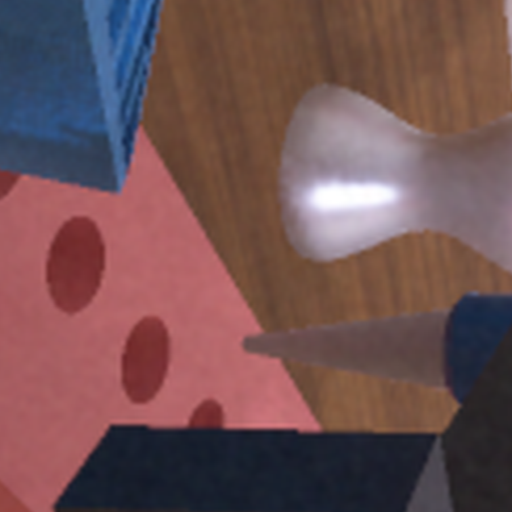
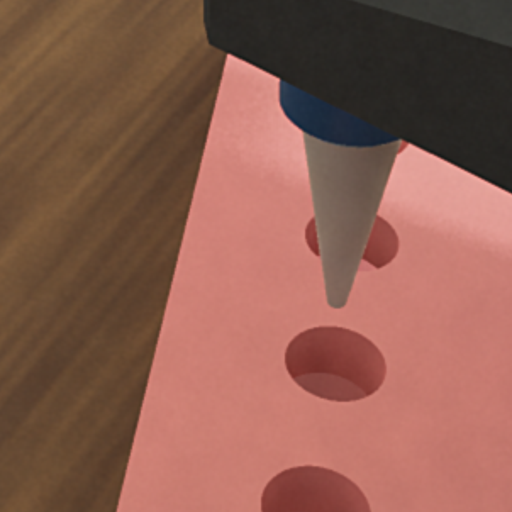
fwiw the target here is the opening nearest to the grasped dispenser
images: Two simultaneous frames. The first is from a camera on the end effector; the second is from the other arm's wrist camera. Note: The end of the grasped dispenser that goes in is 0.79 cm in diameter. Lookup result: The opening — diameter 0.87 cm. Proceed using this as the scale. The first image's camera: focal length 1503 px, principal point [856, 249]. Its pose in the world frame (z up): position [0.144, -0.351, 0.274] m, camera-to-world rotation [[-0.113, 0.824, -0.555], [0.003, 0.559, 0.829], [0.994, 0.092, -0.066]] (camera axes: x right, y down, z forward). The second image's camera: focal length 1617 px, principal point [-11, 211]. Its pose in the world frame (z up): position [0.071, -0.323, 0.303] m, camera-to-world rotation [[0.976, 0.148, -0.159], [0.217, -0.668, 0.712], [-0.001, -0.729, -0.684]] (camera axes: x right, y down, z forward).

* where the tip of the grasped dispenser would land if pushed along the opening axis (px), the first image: [138, 333]
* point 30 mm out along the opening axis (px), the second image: [394, 90]
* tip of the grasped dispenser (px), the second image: [336, 301]
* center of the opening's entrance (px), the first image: [146, 359]
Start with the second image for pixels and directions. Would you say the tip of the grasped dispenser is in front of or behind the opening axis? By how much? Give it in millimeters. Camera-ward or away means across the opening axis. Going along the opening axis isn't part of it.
in front, 3.0 mm
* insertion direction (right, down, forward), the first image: [-0.99, -0.09, 0.07]
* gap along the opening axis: 10.4 mm
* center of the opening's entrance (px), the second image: [335, 363]
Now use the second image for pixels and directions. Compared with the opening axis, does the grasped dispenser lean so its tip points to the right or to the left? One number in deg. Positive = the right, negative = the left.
5
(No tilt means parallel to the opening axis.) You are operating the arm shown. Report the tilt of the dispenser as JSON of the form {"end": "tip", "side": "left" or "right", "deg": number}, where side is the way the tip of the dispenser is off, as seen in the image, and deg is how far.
{"end": "tip", "side": "right", "deg": 5}
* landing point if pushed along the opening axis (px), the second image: [318, 386]
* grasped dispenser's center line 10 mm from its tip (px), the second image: [345, 209]
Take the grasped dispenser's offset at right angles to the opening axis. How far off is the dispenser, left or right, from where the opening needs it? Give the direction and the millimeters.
0.9 mm left
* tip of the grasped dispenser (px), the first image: [245, 343]
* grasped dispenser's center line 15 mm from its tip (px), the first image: [404, 348]
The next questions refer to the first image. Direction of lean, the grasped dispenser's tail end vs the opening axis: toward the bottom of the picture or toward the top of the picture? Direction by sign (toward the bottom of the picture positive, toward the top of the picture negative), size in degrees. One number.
-4
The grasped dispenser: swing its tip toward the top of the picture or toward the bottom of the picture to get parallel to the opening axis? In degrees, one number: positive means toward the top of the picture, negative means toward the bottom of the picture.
4
